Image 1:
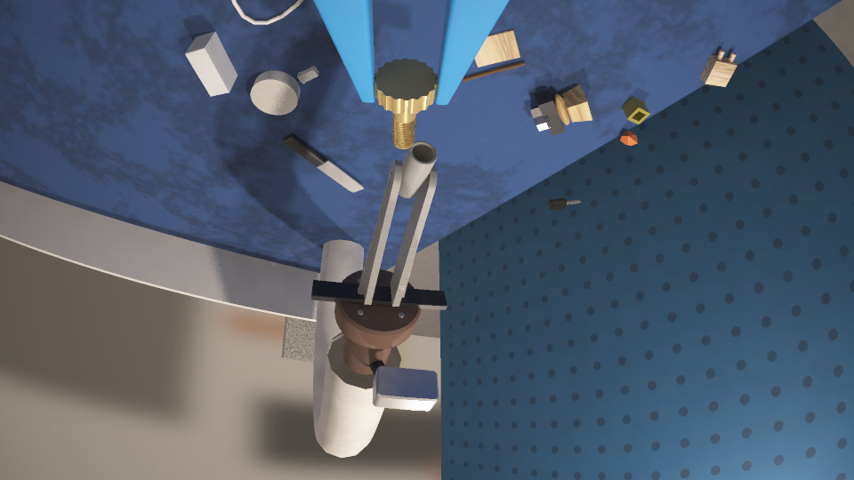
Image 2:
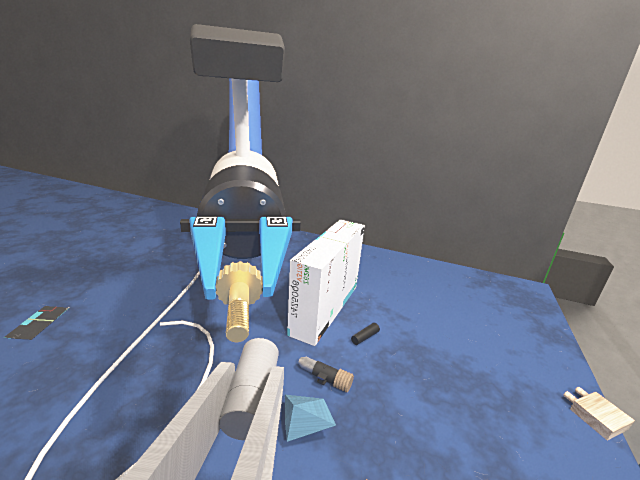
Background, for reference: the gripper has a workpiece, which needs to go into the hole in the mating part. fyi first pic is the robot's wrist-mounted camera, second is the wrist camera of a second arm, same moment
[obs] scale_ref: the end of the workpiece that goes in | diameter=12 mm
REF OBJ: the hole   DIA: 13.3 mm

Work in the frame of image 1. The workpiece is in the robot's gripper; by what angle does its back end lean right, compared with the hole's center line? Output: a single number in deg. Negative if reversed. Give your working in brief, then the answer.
Tip at (403, 141)
30 mm back along its center line: (404, 104)
If it were straight, that would be at (417, 104)
The difference has a component of 11.6 px left
At about 2.03 px/mm, that's 11.6 / 2.03 = 5.7 mm
Its back end leans asin(5.7 / 30) = 11° that way, so its tip points right
Answer: -11
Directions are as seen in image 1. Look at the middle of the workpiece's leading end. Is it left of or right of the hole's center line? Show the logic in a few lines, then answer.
Tip at (403, 141), hole at (423, 152)
Gap along the axis ≈ 8.7 mm
Pushed straight in, it lands at (399, 150)
Its miss has a component of 22.3 px left
Scale that way ≈ 1.72 px/mm
Offset = 22.3 / 1.72 = 13.0 mm
Answer: left
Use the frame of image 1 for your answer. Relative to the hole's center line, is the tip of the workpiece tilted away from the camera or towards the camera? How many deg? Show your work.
Tip at (403, 141)
30 mm back along its center line: (404, 104)
If it were straight, that would be at (417, 104)
The difference has a component of 4.5 px towards the camera
At about 1.36 px/mm, that's 4.5 / 1.36 = 3.3 mm
Its back end leans asin(3.3 / 30) = 6° that way, so its tip points away from the camera
Answer: 6° away
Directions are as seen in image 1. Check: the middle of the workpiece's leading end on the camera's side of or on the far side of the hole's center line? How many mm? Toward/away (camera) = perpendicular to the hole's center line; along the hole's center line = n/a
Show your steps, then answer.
Image 1: tip at (403, 141), hole at (423, 152)
Image 2: tip at (237, 334), hole at (261, 351)
Let g be the gap along the axis, d the offset away from image 1's camera, and s the offset to the right in image 1
s ≈ -12.9 mm
In image 1 it looks 0.9 mm out along the axis: 0.66 g + 0.75 d + 0.03 s = 0.9
In image 2 it looks 5.4 mm out along the axis: 0.71 g - 0.62 d + 0.34 s = 5.4
Solving: g = 8.6 mm, d = -5.9 mm
Answer: 5.9 mm to the camera's side
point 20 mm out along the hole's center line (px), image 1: (433, 130)
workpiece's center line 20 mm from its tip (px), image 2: (238, 309)
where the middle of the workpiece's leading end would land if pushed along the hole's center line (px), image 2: (232, 346)
